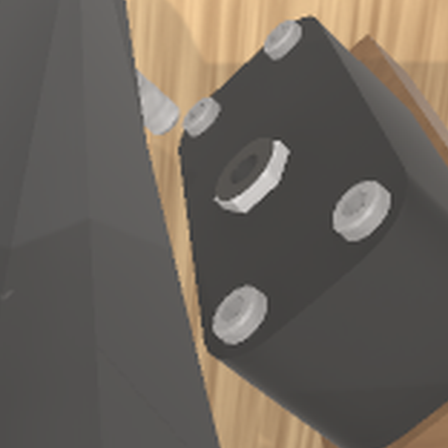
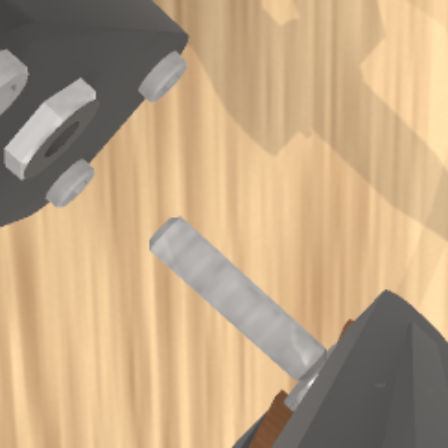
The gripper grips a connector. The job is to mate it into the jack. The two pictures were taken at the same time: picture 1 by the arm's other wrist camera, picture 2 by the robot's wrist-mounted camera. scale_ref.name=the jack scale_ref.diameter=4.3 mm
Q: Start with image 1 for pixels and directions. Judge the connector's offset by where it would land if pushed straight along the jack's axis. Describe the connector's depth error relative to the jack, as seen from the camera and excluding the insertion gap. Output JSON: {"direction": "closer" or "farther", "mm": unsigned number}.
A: {"direction": "closer", "mm": 3.0}

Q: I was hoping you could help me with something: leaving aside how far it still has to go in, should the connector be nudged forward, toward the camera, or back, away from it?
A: back

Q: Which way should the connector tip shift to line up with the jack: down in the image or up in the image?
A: up

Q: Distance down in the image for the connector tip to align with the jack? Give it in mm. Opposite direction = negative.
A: -1.7
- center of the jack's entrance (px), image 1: (244, 169)
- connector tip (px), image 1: (170, 124)
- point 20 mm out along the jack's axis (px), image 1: (118, 57)
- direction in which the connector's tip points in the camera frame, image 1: [0.71, 0.67, 0.22]
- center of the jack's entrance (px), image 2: (61, 139)
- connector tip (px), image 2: (160, 228)
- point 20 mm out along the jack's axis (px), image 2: (237, 295)
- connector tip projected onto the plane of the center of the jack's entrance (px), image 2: (54, 134)
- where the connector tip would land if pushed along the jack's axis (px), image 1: (242, 187)
